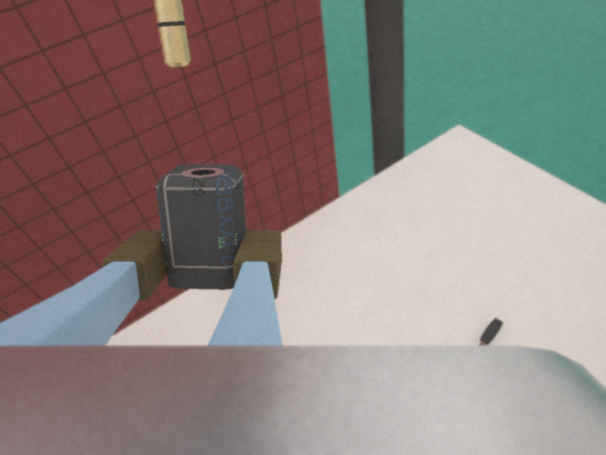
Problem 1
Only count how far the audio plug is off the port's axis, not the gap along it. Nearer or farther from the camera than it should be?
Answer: farther

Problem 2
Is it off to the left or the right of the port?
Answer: left

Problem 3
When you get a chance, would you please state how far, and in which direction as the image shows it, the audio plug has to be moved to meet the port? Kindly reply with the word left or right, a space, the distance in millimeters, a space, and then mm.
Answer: right 4 mm

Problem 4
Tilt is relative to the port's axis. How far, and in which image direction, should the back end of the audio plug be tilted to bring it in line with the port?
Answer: 4° to the right

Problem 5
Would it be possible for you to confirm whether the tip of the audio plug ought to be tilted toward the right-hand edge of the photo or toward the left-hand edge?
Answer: It ought to be tilted toward the left-hand edge.

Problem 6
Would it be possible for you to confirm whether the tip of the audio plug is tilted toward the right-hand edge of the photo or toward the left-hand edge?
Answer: It is tilted toward the right-hand edge.
